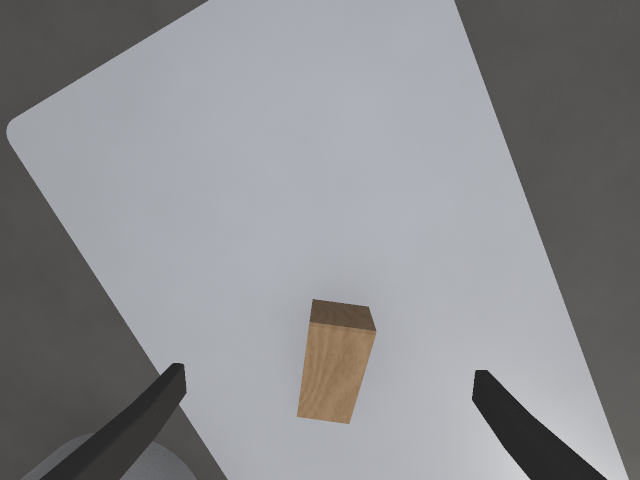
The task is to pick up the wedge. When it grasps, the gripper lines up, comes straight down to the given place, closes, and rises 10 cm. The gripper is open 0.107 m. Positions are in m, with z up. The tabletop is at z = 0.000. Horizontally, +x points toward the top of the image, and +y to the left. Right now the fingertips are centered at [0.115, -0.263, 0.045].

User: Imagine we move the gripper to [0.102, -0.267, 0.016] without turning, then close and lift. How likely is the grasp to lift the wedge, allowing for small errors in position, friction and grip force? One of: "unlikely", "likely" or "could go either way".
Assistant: likely

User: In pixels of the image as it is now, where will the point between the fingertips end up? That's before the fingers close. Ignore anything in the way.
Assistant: [337, 367]
